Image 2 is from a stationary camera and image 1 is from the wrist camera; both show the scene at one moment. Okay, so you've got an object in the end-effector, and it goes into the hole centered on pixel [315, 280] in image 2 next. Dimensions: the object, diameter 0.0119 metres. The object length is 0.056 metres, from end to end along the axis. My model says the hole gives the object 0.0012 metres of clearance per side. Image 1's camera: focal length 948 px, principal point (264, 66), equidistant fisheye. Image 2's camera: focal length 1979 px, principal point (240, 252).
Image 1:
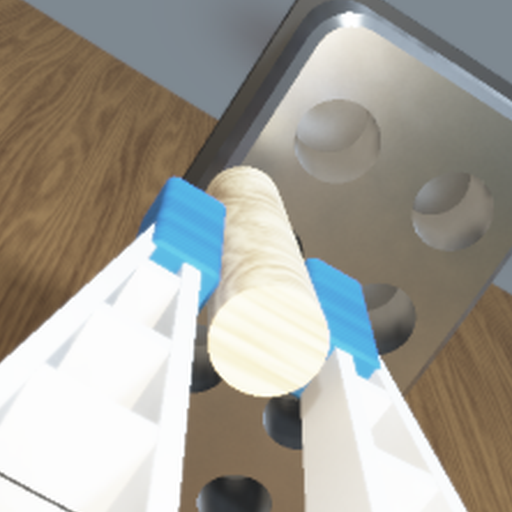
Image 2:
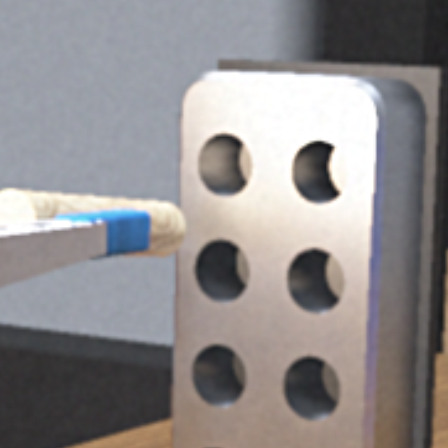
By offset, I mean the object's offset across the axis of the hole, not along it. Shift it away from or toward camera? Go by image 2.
Toward
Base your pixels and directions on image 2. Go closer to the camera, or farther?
Closer.
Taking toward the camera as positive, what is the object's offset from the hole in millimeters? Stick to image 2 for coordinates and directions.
-30.2 mm
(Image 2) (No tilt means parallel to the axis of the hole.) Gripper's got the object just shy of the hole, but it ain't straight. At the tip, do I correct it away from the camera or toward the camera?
Toward
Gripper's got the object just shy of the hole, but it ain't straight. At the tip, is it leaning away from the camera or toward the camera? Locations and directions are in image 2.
Away
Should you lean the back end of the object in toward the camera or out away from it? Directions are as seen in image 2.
away
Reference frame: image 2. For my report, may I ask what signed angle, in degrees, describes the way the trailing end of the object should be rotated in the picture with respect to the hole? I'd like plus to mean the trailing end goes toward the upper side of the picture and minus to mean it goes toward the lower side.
-6°
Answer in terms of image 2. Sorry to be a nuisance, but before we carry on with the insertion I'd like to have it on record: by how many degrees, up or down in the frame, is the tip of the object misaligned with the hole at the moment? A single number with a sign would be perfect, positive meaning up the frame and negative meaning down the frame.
-6°
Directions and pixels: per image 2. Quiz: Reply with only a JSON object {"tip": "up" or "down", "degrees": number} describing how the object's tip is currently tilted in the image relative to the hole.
{"tip": "down", "degrees": 6}
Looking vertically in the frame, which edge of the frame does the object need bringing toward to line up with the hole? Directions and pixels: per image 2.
The bottom edge
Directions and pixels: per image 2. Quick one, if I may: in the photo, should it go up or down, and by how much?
Down, 16.5 mm
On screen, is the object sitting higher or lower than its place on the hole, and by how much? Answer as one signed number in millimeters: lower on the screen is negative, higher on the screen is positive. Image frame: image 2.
+16.5 mm
